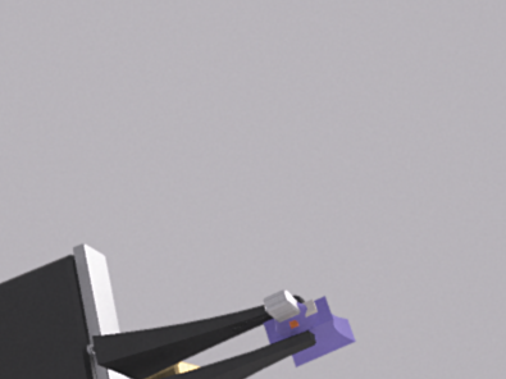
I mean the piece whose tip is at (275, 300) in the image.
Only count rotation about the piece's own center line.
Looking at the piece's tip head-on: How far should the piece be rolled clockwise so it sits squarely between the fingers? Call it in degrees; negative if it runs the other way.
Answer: 4
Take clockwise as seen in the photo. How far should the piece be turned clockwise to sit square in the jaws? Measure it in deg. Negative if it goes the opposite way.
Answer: 4
